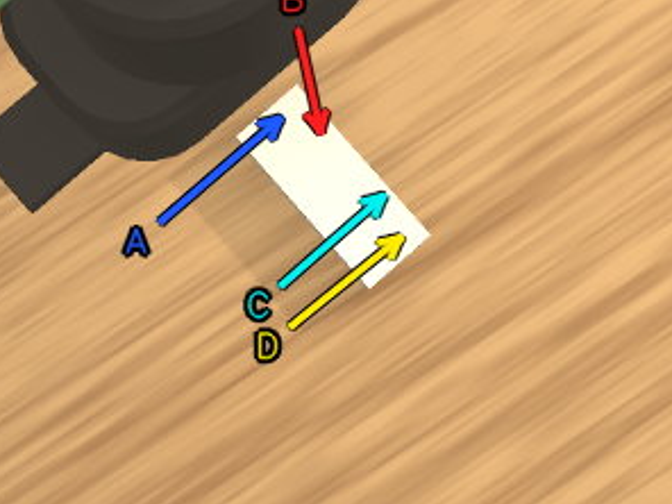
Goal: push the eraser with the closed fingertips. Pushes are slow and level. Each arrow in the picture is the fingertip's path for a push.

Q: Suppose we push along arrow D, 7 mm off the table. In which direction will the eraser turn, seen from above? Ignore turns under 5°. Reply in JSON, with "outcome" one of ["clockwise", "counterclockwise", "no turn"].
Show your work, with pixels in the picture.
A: The push goes from (291, 326) to (399, 238).
In the picture, it goes mostly right.
The center of mass is at (332, 188).
The push's line passes below the center of mass.
Pushing right, below the center of mass, turns it counterclockwise.
Answer: {"outcome": "counterclockwise"}
